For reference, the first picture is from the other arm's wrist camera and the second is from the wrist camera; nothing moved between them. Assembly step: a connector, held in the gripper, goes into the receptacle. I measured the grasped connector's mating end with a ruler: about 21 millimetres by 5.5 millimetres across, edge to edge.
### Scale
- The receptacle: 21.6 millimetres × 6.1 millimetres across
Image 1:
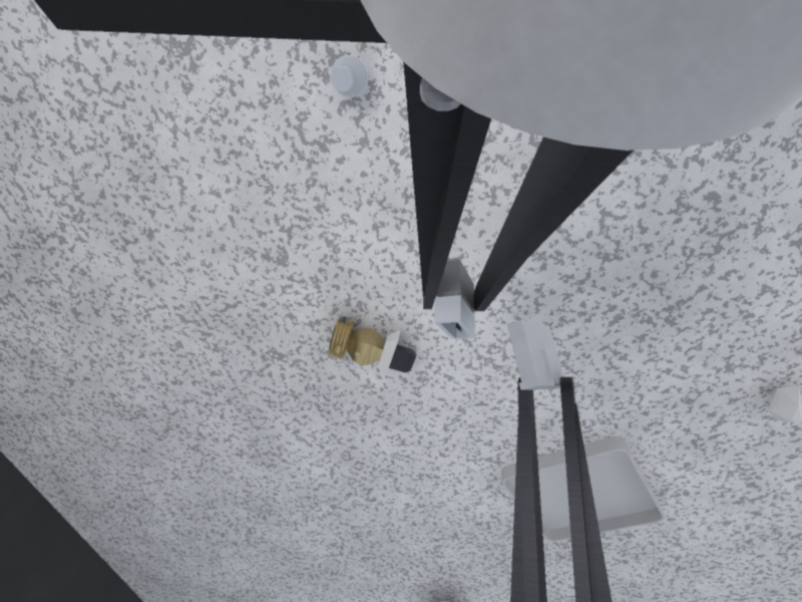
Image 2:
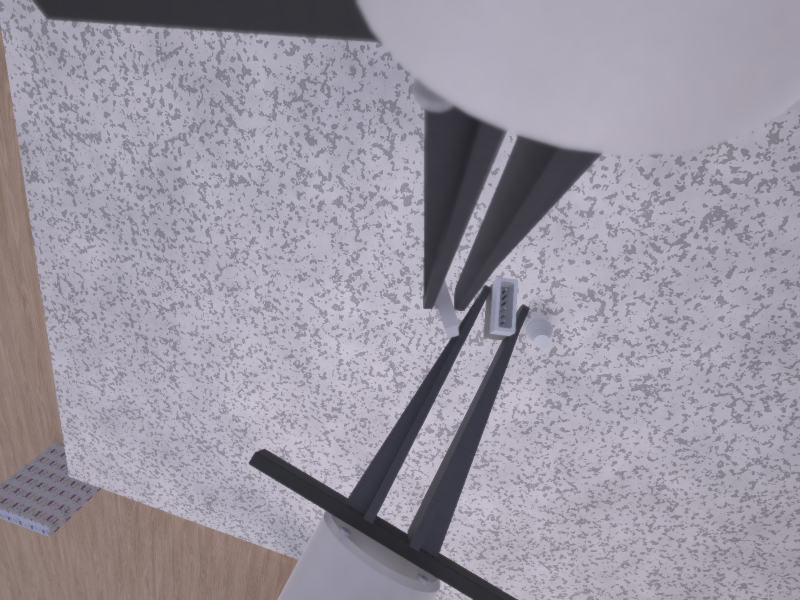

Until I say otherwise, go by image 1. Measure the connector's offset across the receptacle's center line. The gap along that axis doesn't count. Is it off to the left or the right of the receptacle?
right
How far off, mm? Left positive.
-25.0 mm
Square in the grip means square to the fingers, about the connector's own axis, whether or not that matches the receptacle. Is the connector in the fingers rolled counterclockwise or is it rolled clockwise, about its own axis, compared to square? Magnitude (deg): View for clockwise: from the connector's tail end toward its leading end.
17.3° counterclockwise
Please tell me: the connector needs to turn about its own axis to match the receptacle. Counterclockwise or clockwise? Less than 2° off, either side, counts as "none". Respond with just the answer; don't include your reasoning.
Clockwise
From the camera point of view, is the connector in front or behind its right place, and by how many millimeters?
In front, 12.5 mm
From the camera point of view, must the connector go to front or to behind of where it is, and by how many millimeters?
To behind, 12.5 mm
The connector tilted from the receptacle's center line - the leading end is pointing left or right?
Left
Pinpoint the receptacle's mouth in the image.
[456, 330]
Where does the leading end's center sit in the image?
[529, 325]
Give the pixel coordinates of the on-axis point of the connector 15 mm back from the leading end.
[541, 370]
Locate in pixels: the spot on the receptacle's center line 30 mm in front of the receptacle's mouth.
[456, 414]
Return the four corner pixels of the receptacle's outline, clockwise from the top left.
[440, 323], [457, 322], [470, 337], [455, 338]
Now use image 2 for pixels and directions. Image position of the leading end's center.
[446, 314]
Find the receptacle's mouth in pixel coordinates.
[506, 304]
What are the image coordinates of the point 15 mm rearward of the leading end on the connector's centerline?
[444, 304]
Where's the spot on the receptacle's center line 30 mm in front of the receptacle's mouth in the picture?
[527, 286]
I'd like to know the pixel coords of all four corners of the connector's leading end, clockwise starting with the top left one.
[433, 295], [445, 291], [459, 335], [447, 338]
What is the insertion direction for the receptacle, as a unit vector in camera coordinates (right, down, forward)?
[-0.02, 0.24, 0.97]
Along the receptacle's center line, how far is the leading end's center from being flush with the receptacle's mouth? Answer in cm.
0.19 cm
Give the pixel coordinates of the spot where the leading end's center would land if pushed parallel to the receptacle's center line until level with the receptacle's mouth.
[445, 315]
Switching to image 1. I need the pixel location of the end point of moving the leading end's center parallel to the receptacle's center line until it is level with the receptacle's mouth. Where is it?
[528, 319]
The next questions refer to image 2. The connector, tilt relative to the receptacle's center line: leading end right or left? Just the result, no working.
Right
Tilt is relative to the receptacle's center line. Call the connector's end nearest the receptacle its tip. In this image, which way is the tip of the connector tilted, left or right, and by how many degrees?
Right, 10.2 degrees
